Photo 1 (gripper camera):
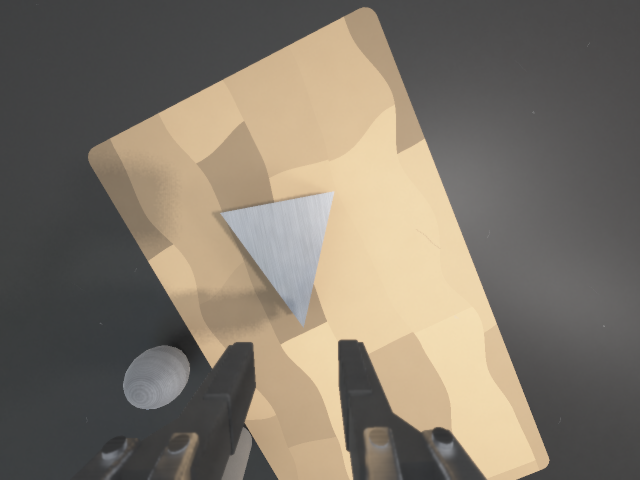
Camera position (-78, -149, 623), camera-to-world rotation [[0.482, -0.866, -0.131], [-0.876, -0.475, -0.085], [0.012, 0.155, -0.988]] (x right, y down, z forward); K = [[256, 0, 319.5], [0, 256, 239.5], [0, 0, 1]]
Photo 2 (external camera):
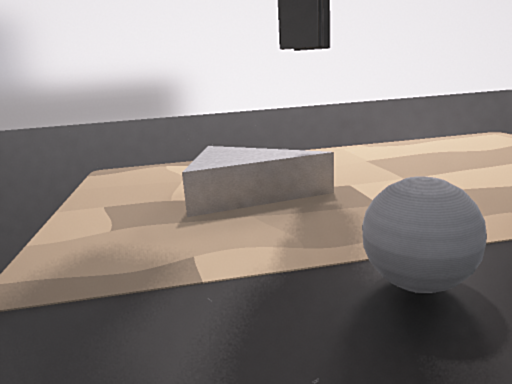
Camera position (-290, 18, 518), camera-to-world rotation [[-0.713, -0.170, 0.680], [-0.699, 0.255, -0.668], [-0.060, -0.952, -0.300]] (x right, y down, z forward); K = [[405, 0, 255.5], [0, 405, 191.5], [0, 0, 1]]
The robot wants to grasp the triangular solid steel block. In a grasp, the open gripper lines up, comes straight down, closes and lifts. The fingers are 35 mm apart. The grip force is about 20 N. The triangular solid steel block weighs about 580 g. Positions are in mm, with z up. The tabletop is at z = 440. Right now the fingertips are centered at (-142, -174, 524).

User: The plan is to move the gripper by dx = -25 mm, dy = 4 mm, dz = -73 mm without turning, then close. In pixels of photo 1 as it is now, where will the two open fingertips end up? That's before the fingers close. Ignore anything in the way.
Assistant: (258, 325) and (307, 324)

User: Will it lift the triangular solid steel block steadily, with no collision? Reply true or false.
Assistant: false

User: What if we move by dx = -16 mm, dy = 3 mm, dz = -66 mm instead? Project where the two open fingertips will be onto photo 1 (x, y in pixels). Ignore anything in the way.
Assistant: (263, 321) and (314, 320)

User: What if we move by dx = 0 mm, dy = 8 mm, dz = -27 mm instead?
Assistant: (253, 325) and (320, 323)

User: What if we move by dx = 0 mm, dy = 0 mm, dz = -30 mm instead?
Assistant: (268, 329) and (333, 327)

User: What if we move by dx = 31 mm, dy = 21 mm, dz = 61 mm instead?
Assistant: (131, 397) and (349, 392)

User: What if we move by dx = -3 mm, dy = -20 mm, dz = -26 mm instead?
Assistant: (298, 354) and (364, 353)

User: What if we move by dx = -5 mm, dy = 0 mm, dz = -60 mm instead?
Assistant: (273, 313) and (326, 311)

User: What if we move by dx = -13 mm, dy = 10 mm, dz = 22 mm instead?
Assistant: (195, 426) and (298, 423)

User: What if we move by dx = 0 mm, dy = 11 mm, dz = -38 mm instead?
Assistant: (253, 313) and (315, 311)
